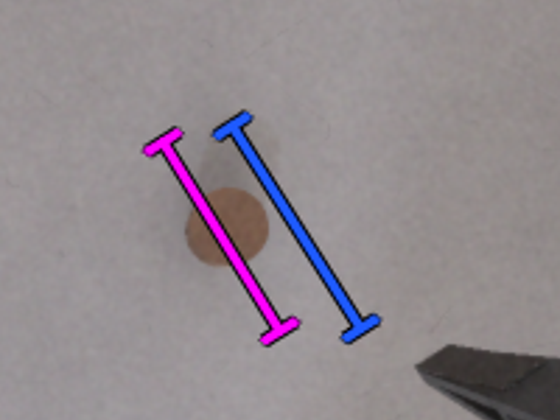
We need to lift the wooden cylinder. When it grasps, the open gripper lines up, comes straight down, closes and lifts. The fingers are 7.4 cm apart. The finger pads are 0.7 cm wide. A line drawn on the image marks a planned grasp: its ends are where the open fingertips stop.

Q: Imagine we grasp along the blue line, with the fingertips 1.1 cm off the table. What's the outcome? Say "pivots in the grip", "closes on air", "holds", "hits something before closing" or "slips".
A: closes on air
